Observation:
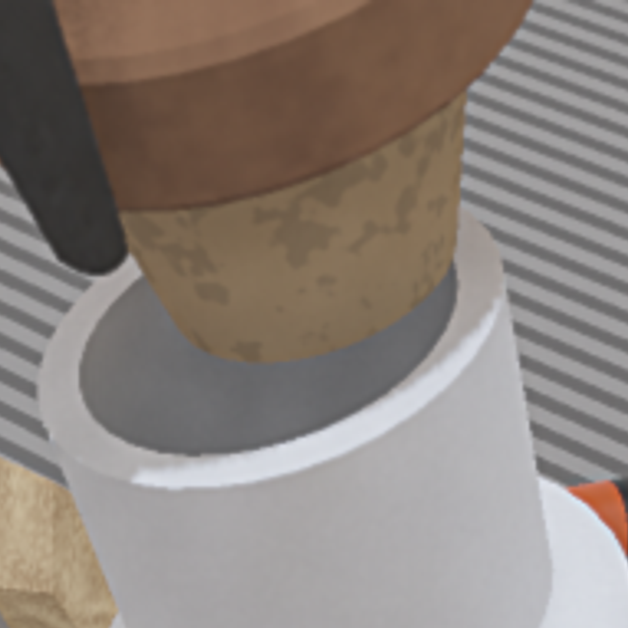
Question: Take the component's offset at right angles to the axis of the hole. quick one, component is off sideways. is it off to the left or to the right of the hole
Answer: to the right

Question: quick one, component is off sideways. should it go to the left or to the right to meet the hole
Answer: to the left

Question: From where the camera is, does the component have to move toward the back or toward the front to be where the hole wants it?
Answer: front

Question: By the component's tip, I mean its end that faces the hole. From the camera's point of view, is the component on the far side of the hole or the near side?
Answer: The far side

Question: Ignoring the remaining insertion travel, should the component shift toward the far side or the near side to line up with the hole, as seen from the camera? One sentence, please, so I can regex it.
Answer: It should shift toward the near side.
